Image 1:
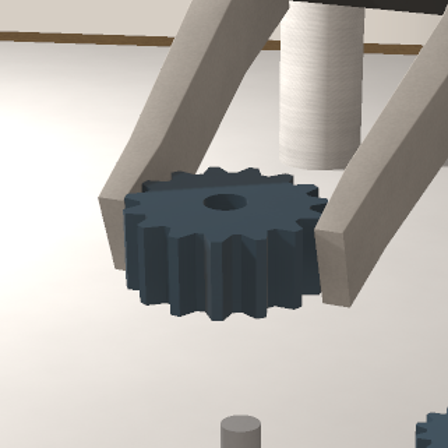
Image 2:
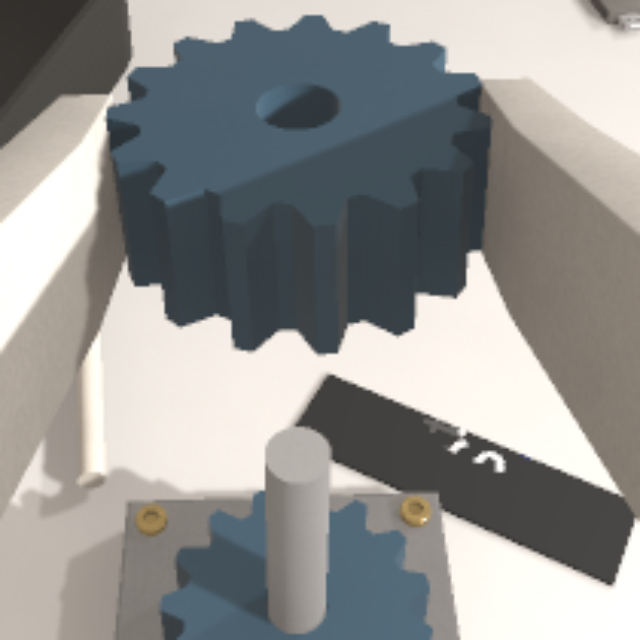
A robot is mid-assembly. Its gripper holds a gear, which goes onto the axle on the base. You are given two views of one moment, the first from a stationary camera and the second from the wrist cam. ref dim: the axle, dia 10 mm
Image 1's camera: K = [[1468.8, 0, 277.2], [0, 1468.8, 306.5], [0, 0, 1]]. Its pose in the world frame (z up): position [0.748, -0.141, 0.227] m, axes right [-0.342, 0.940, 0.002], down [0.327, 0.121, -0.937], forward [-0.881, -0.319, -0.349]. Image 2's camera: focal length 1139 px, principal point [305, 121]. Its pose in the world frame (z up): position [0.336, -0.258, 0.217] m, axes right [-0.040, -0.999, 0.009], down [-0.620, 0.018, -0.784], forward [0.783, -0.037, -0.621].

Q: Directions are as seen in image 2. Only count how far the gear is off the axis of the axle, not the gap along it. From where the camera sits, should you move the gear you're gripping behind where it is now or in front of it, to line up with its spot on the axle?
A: In front

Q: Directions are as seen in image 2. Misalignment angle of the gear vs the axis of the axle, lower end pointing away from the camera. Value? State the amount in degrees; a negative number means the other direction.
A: -5

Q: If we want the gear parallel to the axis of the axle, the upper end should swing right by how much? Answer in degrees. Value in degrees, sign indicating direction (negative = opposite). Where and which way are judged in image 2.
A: 2

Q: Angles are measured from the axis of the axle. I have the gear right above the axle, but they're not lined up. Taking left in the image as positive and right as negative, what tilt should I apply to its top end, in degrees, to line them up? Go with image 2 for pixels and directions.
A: -2°
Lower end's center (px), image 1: [226, 277]
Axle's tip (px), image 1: [240, 423]
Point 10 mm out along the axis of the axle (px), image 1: [240, 386]
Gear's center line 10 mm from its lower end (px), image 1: [226, 237]
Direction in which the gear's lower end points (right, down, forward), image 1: [-0.01, 0.90, 0.43]
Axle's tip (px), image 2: [297, 454]
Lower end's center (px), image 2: [302, 226]
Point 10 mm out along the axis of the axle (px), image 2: [298, 412]
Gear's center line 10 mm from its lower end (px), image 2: [300, 165]
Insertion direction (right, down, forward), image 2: [-0.01, 0.78, 0.62]
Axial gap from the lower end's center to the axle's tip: 40.7 mm
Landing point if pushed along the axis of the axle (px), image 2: [300, 417]
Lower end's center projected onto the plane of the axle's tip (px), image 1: [228, 433]
